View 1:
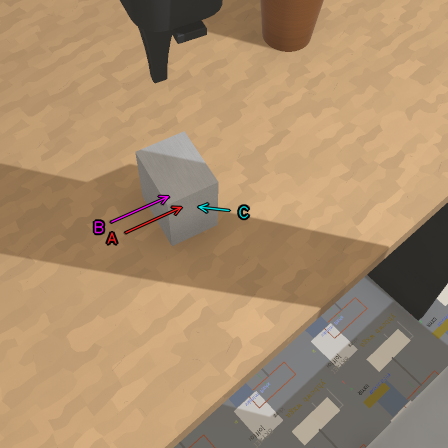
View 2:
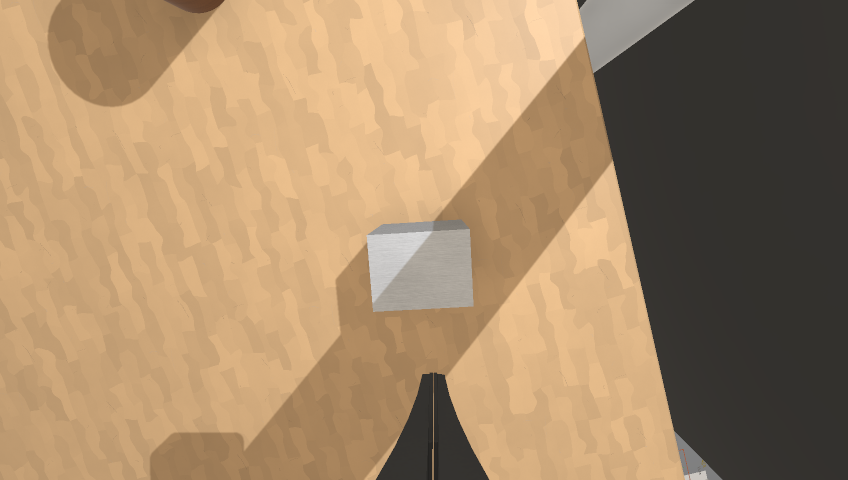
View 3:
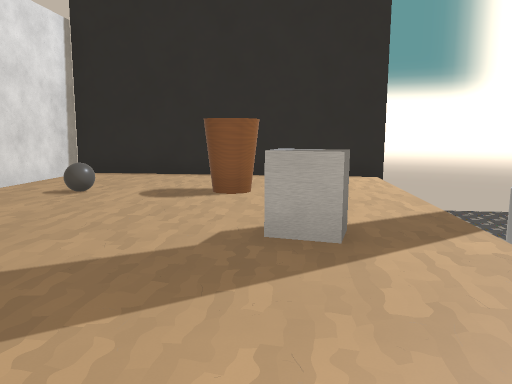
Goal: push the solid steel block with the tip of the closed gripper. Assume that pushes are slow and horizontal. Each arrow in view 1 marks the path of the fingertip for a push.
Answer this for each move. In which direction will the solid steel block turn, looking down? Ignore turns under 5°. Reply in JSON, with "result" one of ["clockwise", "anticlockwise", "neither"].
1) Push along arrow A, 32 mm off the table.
{"result": "anticlockwise"}
